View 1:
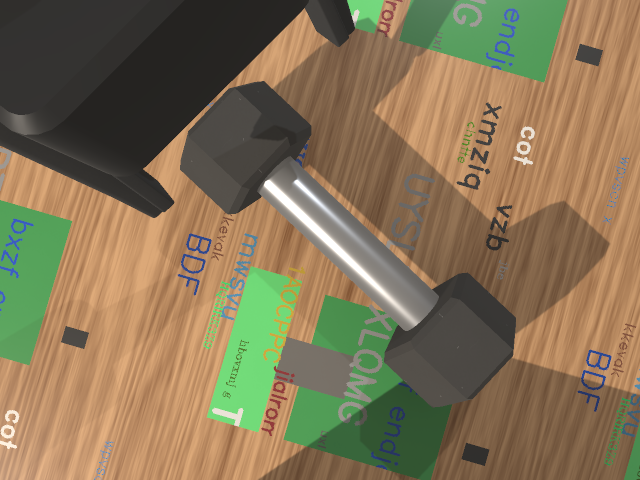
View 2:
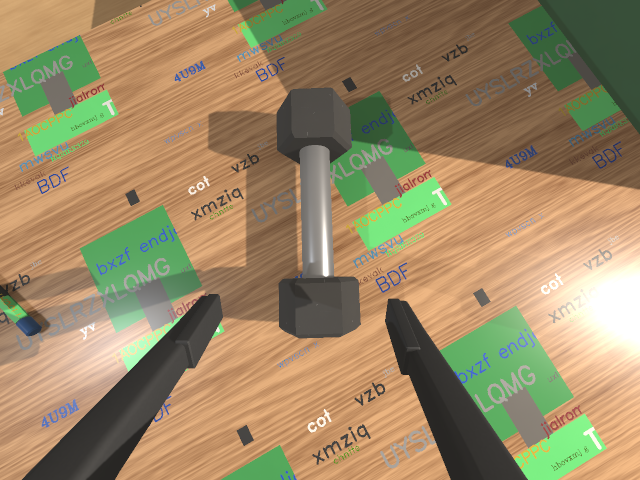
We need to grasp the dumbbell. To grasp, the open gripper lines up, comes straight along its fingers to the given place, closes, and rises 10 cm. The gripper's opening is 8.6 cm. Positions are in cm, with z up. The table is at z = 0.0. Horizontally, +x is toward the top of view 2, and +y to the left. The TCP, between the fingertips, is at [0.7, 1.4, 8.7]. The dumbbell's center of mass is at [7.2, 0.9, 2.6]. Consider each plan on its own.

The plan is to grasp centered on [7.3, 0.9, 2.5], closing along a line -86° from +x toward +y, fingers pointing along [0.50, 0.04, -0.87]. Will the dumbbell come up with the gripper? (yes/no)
yes

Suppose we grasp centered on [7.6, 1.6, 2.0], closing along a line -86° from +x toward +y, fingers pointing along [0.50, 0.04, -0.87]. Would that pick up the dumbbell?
Yes

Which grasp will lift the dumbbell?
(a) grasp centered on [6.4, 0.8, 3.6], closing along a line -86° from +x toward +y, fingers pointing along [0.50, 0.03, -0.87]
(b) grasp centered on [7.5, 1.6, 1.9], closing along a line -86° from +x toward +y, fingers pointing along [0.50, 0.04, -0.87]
(b)

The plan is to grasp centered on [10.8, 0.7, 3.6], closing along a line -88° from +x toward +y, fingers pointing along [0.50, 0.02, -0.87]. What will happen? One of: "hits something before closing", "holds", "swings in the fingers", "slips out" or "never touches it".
slips out

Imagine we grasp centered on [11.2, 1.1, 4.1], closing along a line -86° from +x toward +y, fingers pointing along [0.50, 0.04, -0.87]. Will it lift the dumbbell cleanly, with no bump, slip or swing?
No

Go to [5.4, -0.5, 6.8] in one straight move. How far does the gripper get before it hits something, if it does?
All the way
